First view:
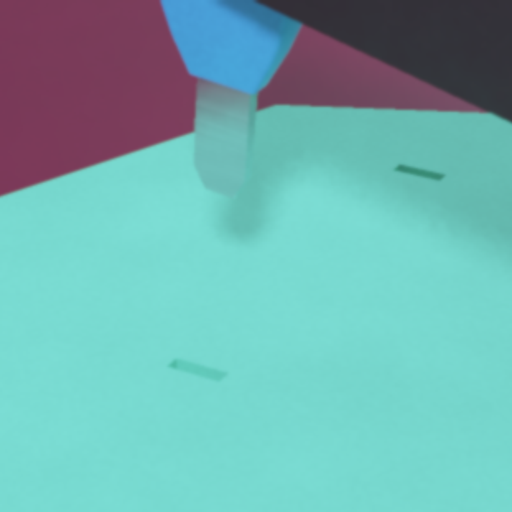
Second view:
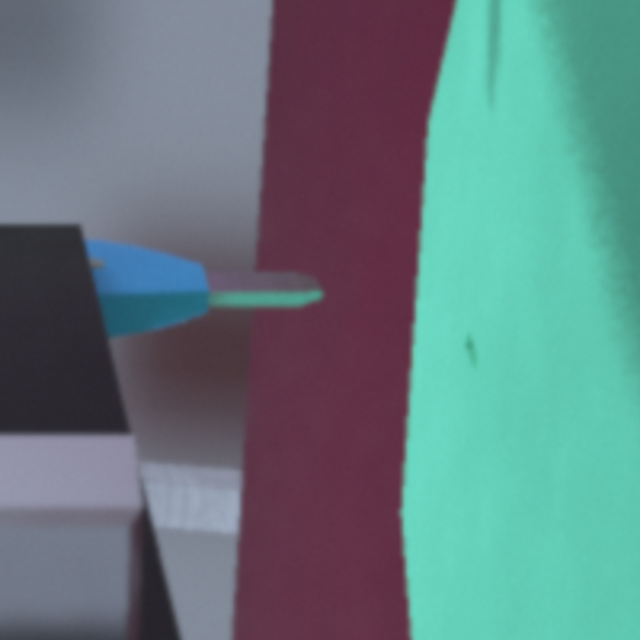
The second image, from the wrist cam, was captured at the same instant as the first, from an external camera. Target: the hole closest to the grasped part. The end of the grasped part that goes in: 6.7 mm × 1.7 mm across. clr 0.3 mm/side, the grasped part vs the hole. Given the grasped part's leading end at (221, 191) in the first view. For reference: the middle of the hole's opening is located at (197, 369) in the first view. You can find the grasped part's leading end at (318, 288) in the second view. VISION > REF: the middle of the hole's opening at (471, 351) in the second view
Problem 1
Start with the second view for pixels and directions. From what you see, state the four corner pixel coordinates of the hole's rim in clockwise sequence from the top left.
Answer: (468, 331), (477, 356), (475, 372), (465, 346)
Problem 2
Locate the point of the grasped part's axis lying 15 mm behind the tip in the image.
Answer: (200, 288)
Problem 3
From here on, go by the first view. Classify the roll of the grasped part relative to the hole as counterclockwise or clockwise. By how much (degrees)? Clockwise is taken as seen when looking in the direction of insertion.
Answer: 0.3° counterclockwise
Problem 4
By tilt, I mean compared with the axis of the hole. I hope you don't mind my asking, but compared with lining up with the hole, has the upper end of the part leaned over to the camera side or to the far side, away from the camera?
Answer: Camera side
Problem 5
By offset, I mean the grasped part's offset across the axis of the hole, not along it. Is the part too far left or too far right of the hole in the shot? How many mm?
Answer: Right, 3 mm
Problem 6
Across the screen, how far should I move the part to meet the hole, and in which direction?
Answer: 3 mm to the left
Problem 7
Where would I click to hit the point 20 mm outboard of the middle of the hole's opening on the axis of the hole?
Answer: (191, 215)
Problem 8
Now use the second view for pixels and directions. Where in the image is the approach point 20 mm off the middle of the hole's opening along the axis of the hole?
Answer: (311, 339)
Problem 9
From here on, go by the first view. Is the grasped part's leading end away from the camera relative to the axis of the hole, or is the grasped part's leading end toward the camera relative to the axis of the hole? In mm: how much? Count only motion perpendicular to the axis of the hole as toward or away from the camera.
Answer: 6 mm away
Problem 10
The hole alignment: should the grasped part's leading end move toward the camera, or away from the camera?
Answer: Toward
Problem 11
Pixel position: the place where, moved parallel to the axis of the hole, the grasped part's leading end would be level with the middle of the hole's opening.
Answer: (225, 341)
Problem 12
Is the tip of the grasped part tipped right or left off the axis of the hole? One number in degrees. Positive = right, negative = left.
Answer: -4.3
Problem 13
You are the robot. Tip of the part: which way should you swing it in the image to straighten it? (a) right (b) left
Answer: a
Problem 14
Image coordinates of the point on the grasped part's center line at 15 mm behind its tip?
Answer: (228, 73)
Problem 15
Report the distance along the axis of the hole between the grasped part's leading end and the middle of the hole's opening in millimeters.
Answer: 20 mm
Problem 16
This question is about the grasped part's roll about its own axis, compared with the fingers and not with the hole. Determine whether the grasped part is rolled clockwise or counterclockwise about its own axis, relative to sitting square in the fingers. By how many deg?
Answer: 1.9° counterclockwise
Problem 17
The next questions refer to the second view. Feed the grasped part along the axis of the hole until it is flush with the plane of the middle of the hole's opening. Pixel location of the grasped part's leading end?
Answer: (479, 299)
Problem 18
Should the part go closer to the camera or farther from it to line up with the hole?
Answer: Farther
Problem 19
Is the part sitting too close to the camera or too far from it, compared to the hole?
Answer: Too close
